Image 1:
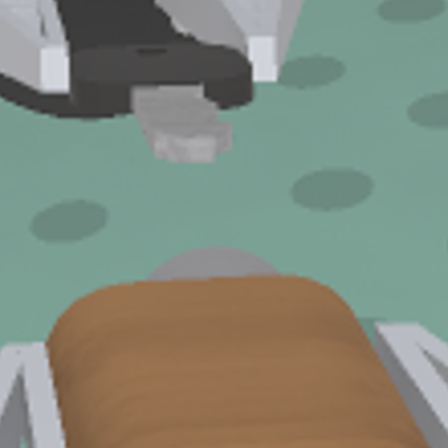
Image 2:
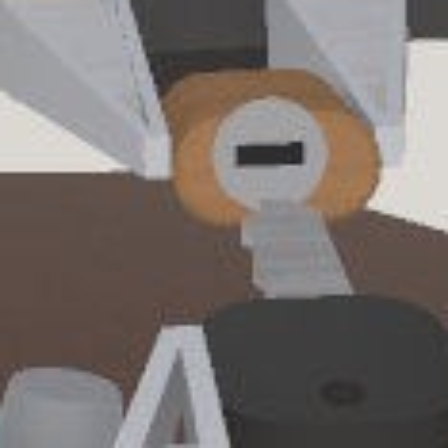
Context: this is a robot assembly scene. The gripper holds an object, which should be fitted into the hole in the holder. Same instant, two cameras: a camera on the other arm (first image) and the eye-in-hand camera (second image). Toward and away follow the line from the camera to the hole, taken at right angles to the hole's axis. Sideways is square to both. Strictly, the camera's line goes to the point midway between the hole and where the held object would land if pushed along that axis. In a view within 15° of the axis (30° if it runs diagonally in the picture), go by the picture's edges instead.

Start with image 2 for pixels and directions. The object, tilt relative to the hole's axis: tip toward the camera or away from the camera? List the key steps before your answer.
If it were straight, the object would be seen about 19° from end-on
It's seen about 25° from end-on
Its tail end leans 25 - 19 = 6° away from the camera, so its tip points toward the camera
So: Toward
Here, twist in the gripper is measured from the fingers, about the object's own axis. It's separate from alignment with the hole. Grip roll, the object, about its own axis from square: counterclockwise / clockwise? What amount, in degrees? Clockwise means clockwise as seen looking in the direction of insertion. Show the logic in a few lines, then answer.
Across its tip, its midline runs from (261, 211) to (285, 210)
Square in the fingers, that would run from (261, 211) to (285, 210)
So it's rolled about 0°
So: 0°
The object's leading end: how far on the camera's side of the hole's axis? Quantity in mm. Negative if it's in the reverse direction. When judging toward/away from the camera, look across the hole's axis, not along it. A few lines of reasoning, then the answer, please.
Image 2: tip at (273, 210), hole at (269, 154)
Image 1: tip at (200, 150), hole at (214, 328)
Let g be the gap along the axis, d the offset away from image 2's camera, and s the offset to the right in image 2
s ≈ -2.9 mm
In image 2 it looks 5.3 mm out along the axis: 0.3 g + 0.95 d + 0.02 s = 5.3
In image 1 it looks 16.8 mm out along the axis: 0.48 g - 0.62 d + 0.63 s = 16.8
Solving: g = 32.7 mm, d = -4.7 mm
So: 4.7
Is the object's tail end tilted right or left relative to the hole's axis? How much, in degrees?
Left, 4°
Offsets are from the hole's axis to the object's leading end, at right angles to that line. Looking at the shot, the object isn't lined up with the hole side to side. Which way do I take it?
Right
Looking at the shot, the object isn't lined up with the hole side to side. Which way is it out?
Left
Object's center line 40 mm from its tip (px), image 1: (152, 68)
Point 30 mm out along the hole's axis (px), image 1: (160, 190)
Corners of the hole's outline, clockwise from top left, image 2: (234, 145), (304, 141), (305, 164), (235, 167)
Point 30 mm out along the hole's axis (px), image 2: (312, 226)
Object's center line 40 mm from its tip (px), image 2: (340, 405)
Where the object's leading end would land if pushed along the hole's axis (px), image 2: (232, 134)
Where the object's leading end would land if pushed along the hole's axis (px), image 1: (269, 293)
